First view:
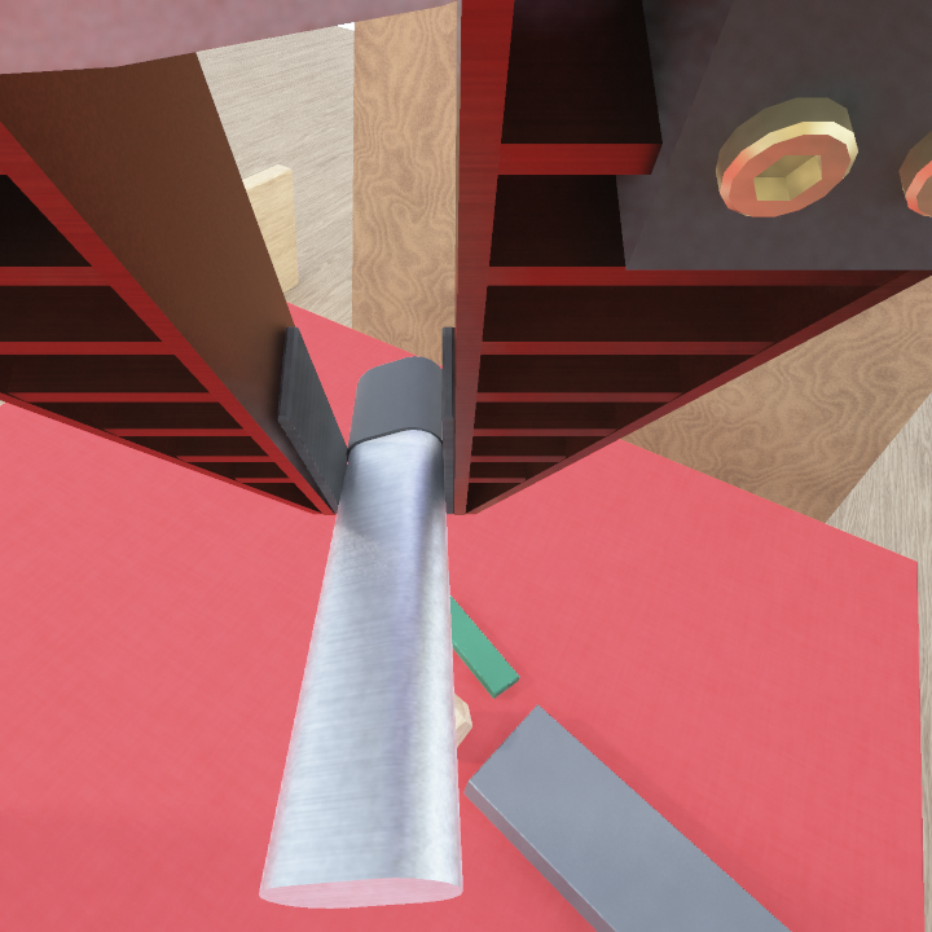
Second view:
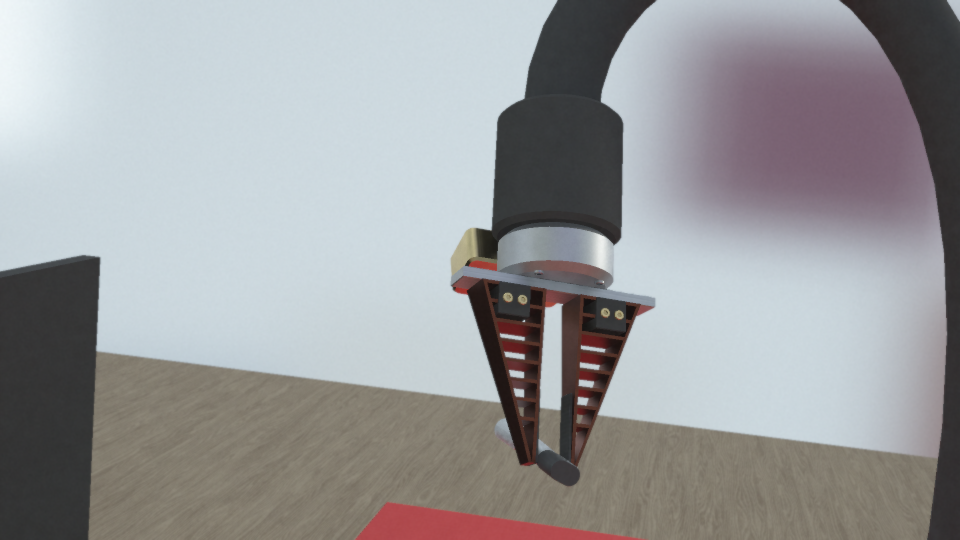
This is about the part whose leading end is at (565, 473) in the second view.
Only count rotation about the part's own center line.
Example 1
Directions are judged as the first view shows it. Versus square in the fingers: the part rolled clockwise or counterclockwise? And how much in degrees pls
counterclockwise, 20 degrees
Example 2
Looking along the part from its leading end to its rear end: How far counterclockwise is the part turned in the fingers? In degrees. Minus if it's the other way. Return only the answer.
-20
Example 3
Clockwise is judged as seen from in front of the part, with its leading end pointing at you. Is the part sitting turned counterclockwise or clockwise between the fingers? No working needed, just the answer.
clockwise
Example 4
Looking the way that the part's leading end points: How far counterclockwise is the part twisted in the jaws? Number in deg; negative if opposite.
20
